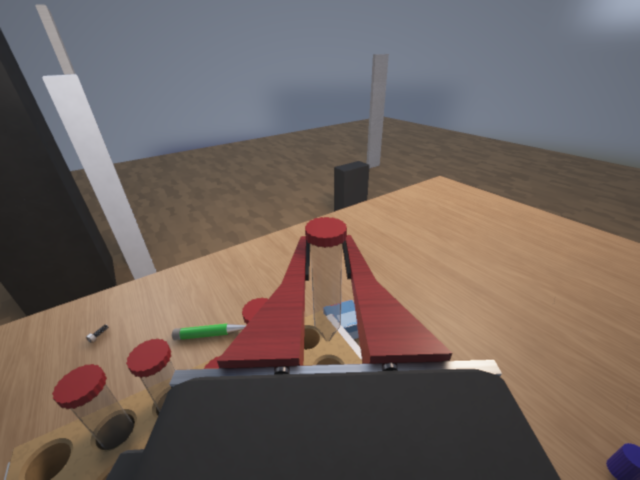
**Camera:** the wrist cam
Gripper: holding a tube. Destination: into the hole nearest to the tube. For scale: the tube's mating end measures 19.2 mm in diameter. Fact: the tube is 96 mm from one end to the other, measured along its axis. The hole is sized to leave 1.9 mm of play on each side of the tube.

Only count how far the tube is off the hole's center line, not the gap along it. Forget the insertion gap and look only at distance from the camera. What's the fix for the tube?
Move it toward the camera.

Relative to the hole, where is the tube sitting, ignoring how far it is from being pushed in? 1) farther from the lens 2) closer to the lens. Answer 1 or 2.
1
